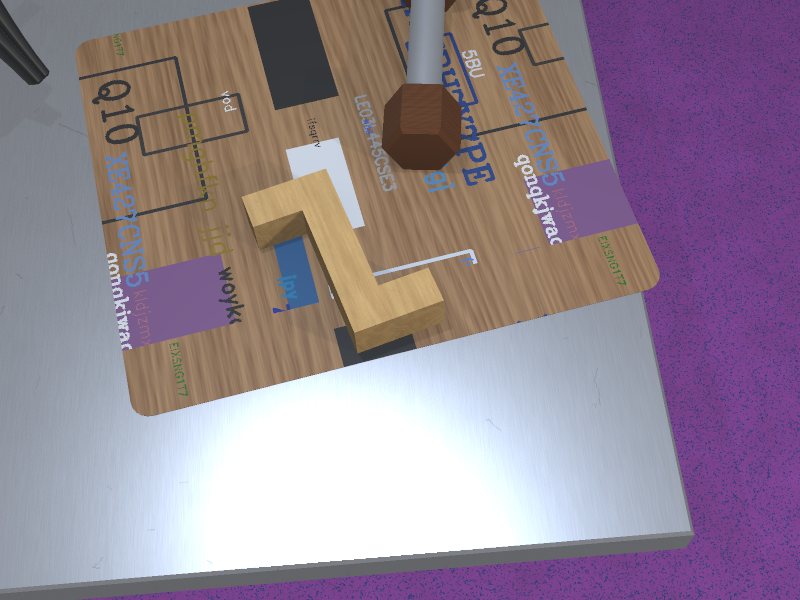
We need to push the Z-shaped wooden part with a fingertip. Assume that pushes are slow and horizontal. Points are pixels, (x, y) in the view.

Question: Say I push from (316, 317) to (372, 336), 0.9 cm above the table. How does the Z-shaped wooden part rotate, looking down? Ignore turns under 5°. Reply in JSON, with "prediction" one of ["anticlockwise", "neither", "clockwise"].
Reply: {"prediction": "anticlockwise"}
